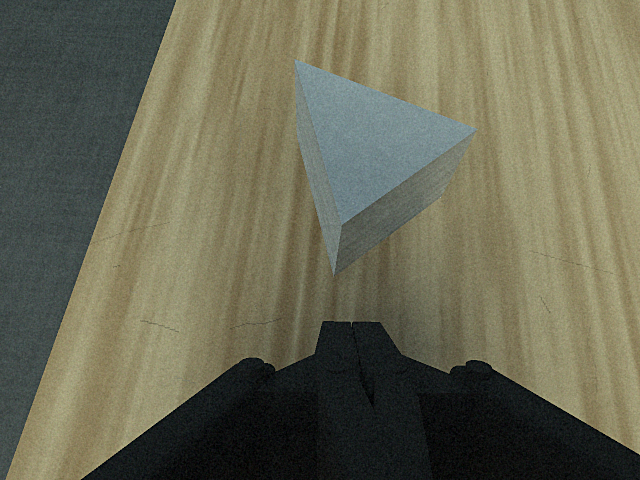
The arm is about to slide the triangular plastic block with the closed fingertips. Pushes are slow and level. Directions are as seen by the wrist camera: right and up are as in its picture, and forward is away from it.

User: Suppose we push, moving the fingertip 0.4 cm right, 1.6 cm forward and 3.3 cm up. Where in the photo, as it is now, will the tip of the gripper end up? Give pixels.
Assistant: [358, 230]

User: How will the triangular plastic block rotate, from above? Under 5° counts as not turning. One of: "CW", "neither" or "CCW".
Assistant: CW

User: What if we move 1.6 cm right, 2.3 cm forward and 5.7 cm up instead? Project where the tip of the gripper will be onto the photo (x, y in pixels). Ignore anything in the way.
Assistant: [399, 146]
